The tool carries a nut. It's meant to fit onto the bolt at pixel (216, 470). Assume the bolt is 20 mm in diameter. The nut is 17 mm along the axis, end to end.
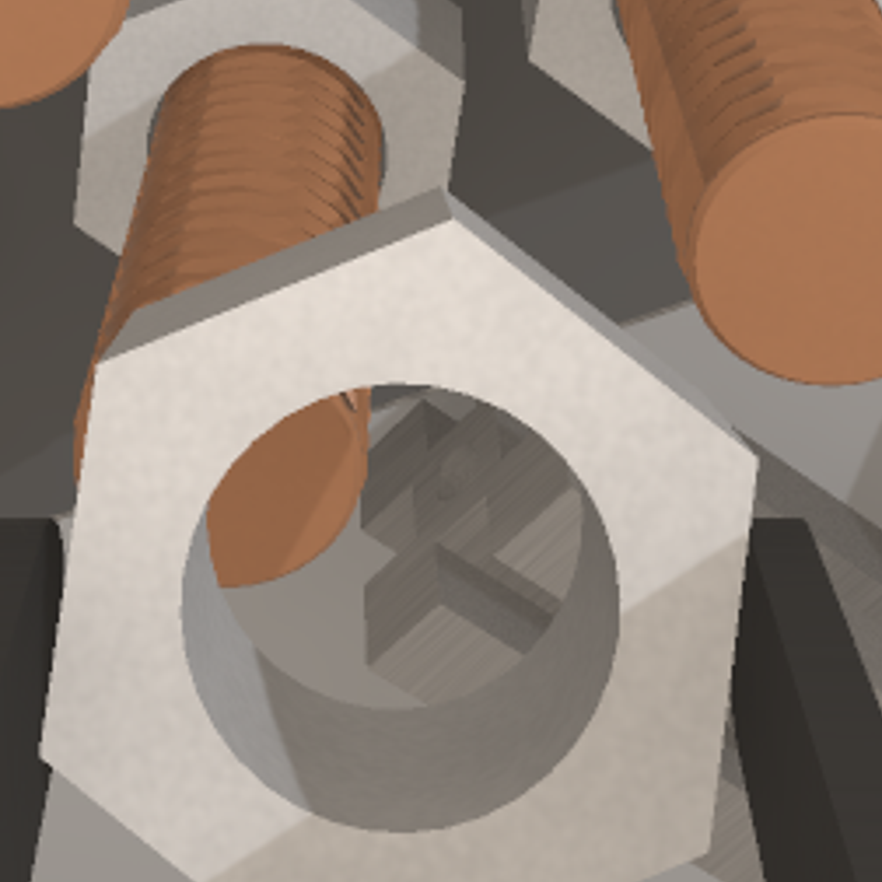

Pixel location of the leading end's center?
(394, 516)
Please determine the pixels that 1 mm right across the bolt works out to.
15.2
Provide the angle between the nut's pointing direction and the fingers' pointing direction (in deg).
21
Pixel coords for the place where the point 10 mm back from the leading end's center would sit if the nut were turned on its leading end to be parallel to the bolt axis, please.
(392, 635)
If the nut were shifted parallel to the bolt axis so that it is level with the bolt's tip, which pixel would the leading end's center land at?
(398, 341)
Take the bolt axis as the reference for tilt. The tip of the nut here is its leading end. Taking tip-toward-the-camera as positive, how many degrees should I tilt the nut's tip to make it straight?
22 degrees
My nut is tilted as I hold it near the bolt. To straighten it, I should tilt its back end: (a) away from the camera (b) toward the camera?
a
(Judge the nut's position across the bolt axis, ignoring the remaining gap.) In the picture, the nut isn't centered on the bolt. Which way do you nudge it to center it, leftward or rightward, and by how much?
Leftward, 11.0 mm
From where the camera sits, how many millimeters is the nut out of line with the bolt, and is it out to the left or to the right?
11.0 mm, to the right
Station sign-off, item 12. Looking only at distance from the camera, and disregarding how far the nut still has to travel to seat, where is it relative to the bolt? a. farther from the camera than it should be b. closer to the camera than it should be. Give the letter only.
b
